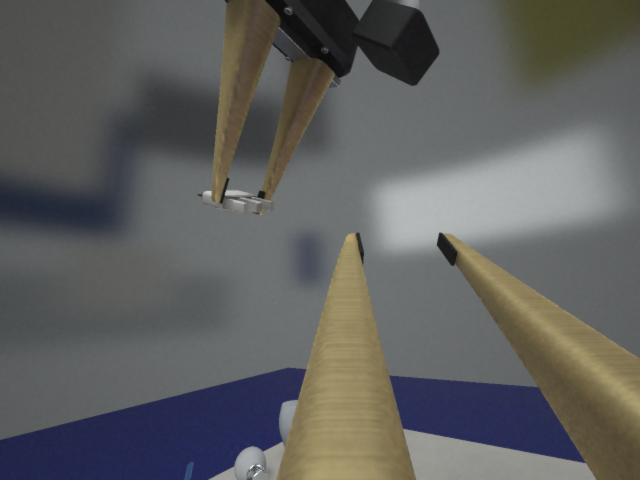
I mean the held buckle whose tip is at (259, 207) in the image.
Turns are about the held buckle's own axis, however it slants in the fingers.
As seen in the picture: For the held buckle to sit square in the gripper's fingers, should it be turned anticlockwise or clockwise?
Clockwise
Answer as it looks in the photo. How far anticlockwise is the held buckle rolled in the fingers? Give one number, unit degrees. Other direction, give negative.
18
